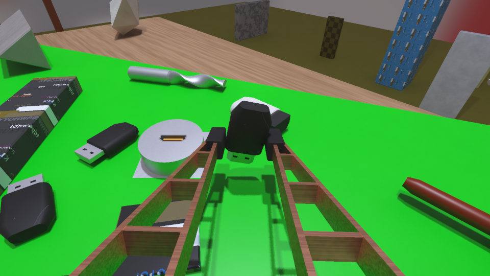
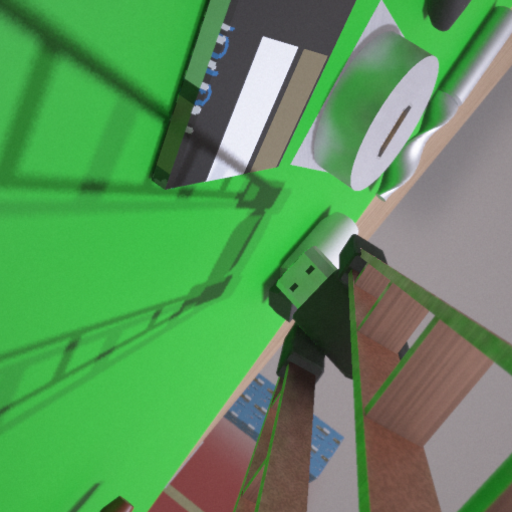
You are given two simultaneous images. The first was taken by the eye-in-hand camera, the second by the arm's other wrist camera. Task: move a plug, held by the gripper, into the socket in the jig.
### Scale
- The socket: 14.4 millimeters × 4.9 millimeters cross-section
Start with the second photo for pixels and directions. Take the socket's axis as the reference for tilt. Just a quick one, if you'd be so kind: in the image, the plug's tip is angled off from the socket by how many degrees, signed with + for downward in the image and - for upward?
-10°
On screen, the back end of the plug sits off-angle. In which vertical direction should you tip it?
Up
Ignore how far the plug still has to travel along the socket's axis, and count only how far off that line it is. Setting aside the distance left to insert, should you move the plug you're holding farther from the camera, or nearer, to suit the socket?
Farther
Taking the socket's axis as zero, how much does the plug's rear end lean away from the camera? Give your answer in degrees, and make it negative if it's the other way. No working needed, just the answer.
1
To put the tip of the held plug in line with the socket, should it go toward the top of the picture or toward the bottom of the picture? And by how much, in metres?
up, 0.0414 m
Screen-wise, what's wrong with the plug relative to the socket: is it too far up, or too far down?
It's too far down on the screen.
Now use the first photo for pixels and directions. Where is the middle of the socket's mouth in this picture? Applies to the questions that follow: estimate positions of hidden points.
(172, 138)
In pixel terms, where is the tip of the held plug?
(239, 159)
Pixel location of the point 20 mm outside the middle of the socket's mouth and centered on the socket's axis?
(165, 110)
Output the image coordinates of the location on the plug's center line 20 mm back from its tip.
(247, 131)
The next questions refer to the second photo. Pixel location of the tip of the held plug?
(294, 265)
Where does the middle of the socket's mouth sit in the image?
(393, 131)
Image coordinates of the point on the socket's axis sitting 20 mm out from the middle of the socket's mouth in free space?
(458, 173)
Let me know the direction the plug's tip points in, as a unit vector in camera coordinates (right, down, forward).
[-0.67, -0.73, 0.12]
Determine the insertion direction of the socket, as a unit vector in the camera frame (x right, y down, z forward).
[-0.79, -0.59, 0.18]
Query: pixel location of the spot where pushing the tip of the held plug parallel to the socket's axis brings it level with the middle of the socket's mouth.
(289, 262)
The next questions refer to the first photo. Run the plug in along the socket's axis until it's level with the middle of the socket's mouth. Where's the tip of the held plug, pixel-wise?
(239, 161)
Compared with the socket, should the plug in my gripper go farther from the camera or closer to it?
It should go farther from the camera.
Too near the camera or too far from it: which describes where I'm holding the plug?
Too near the camera.
